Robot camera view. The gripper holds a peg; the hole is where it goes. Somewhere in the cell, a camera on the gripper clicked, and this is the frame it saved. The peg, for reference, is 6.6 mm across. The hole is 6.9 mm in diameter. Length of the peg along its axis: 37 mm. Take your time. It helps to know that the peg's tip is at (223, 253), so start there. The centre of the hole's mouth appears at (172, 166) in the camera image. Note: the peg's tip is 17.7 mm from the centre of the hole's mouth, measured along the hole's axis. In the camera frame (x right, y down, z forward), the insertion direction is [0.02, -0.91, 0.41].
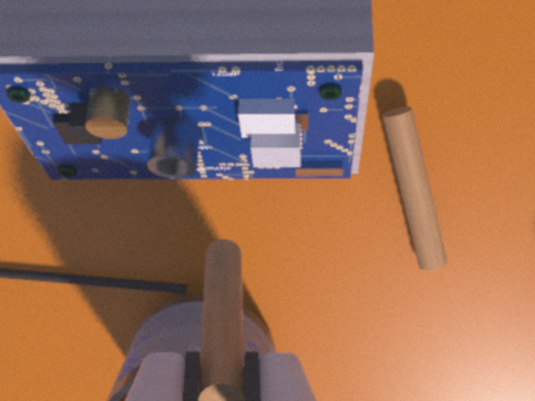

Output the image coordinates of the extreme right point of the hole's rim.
(190, 168)

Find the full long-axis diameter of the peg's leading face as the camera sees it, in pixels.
36 px

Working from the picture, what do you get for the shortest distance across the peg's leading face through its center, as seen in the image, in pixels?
29 px

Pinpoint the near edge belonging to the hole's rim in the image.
(172, 158)

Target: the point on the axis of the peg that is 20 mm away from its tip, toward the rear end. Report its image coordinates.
(222, 324)

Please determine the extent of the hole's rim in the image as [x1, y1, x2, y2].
[154, 158, 190, 175]

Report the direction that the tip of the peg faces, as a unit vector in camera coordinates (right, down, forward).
[-0.05, -0.53, 0.85]

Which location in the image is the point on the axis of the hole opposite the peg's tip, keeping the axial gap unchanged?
(165, 251)

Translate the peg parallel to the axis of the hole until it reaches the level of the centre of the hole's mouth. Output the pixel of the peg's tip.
(227, 169)

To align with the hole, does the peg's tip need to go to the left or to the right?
left

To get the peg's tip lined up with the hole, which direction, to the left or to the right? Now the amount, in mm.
left, 10.6 mm

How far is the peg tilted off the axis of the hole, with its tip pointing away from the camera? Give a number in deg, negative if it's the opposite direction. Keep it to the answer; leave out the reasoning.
34.3

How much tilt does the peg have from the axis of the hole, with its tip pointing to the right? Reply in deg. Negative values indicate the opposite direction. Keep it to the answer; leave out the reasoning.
0.2
